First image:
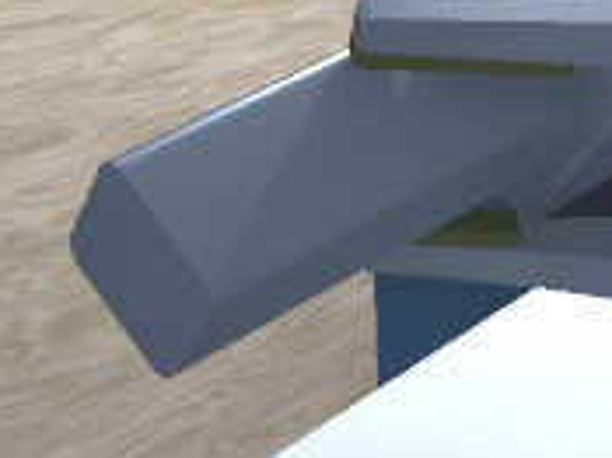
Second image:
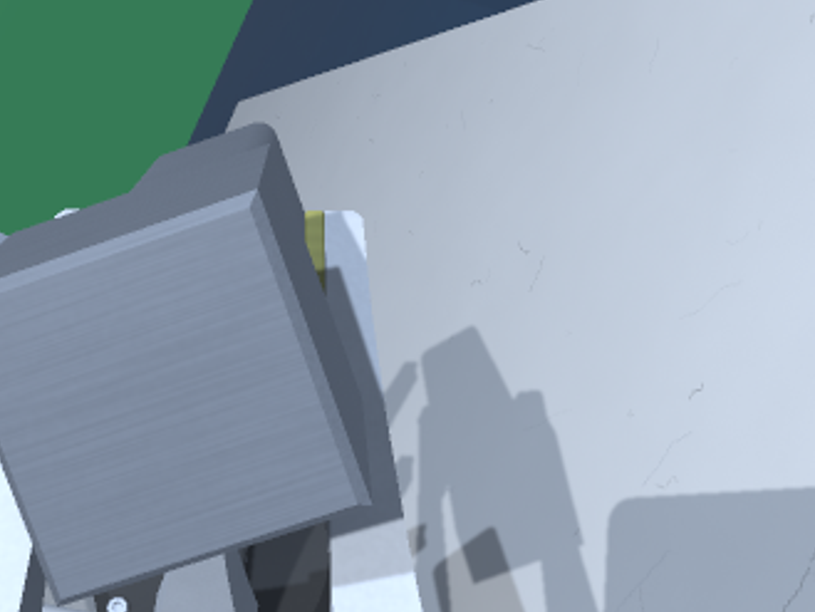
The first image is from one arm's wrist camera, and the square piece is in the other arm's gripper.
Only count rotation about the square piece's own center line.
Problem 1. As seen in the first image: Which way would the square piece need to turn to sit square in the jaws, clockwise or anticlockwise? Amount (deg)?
20° anticlockwise
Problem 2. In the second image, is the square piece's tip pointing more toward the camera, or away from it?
away
